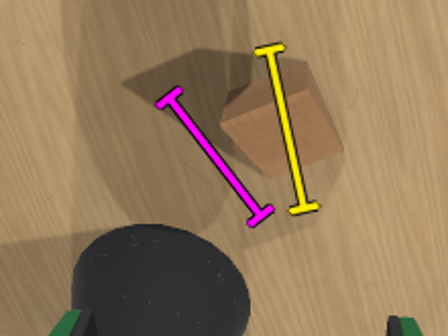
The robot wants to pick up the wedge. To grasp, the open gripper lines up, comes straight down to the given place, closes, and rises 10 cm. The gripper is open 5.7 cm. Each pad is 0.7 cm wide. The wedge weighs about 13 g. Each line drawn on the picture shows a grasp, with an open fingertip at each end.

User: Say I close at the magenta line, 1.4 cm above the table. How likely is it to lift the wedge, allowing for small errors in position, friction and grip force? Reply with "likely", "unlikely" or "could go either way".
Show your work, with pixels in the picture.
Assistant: Open fingertips: (169, 97) and (260, 216)
Way in: clear.
Between the pads: nothing. They close 0.7 cm to the side of it.
Answer: unlikely
